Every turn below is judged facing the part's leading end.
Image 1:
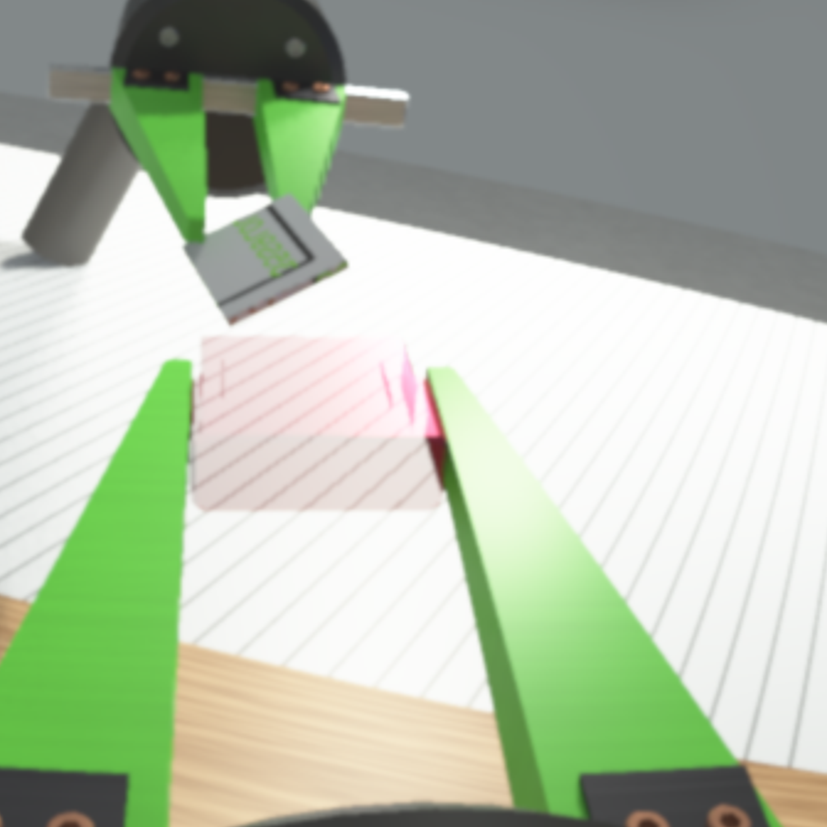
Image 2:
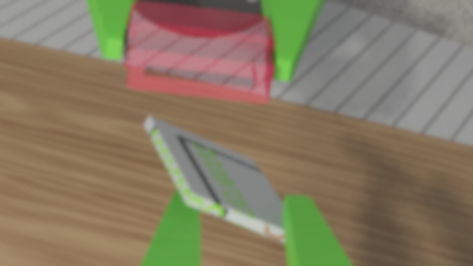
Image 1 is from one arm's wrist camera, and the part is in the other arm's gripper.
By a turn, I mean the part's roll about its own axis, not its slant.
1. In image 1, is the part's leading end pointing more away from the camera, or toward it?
Toward
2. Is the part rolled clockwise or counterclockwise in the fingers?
Counterclockwise
